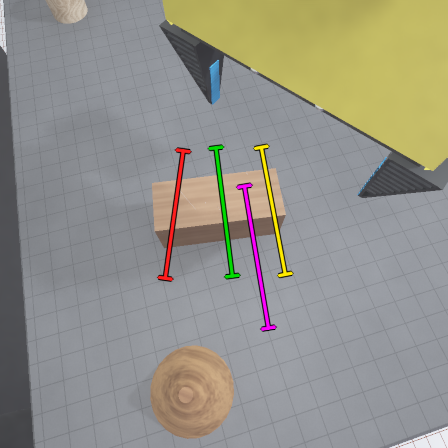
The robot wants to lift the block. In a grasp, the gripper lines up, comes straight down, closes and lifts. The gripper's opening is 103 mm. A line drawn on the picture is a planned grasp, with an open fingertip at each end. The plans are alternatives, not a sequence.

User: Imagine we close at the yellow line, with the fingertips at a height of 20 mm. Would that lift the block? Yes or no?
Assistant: Yes

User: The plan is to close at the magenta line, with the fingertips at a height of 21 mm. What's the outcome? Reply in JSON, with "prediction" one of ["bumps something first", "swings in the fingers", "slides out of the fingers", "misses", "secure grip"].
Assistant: {"prediction": "bumps something first"}

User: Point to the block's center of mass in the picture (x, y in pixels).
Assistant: (218, 209)
